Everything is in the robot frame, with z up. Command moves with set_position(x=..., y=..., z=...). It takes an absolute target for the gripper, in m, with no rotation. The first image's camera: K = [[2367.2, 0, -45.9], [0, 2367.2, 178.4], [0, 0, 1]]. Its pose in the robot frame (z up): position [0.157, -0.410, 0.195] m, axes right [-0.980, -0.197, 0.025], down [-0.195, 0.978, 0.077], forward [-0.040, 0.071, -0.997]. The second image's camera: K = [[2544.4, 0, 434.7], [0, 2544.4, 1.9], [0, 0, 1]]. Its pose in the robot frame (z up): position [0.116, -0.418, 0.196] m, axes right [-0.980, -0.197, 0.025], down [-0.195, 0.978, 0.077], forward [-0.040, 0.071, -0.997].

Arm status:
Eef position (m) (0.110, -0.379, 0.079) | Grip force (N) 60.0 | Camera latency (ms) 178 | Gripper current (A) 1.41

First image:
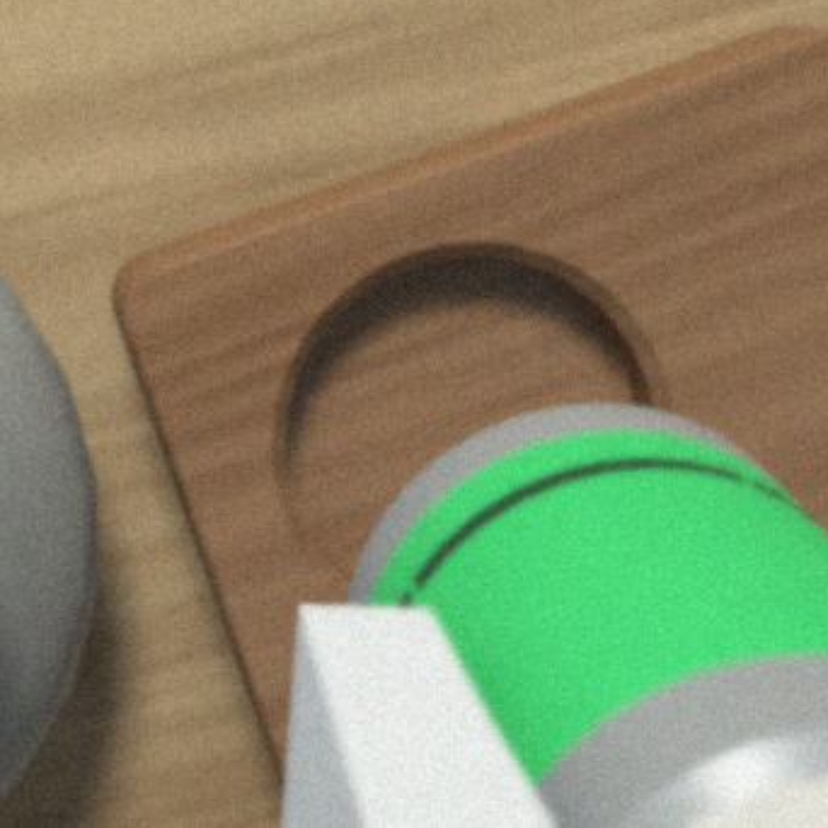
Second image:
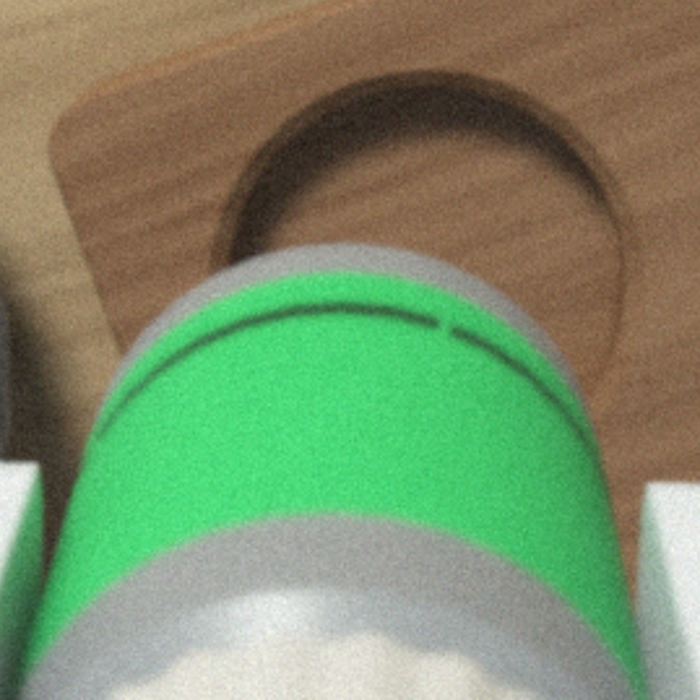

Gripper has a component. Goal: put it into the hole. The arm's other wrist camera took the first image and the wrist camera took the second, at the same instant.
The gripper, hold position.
set_position(x=0.110, y=-0.379, z=0.079)

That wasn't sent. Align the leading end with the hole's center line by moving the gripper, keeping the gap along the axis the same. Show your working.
Now at (0.110, -0.379, 0.079)
Move by (-0.005, -0.002, 0.000)
x: 0.110 - 0.005 = 0.105
y: -0.379 - 0.002 = -0.381
z: 0.079 + 0.000 = 0.079
=> set_position(x=0.105, y=-0.381, z=0.079)
